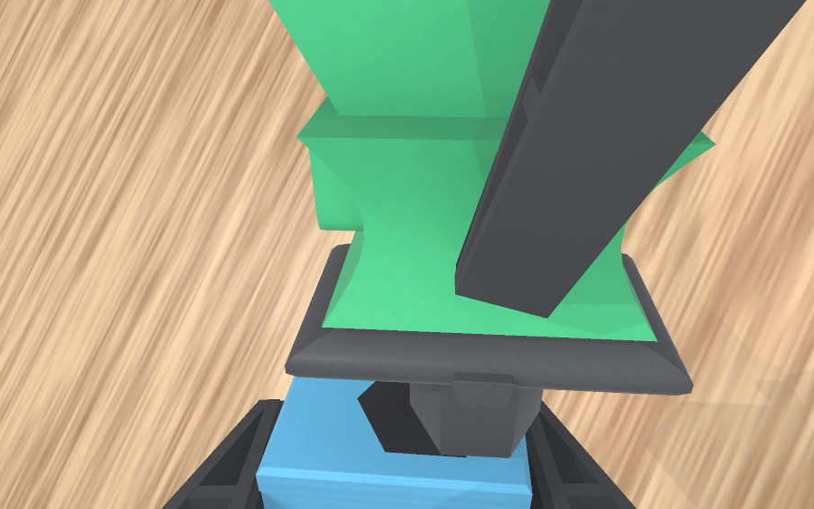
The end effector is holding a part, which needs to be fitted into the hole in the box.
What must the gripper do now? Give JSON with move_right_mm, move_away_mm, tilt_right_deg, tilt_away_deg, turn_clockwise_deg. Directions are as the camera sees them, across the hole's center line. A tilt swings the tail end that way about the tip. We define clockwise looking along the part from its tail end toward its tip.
{"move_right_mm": -8.1, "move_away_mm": 1.7, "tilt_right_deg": 1, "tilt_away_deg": 2, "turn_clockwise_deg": 0}
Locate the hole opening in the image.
(429, 402)
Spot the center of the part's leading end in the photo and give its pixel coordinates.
(474, 411)
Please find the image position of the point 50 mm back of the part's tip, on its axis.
(492, 139)
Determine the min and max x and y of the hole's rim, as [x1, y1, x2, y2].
[360, 359, 498, 457]
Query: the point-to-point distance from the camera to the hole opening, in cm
10.1 cm
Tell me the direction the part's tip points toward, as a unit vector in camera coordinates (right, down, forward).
[0.01, 0.85, 0.53]
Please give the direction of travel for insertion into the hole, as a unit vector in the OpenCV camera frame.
[-0.01, 0.86, 0.51]
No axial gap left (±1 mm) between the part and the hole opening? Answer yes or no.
Yes
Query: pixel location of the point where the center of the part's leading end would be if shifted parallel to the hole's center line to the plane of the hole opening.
(473, 413)
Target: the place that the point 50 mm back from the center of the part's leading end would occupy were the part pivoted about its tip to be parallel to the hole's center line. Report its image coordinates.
(498, 135)
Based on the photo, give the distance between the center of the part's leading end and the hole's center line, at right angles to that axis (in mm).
8.3 mm
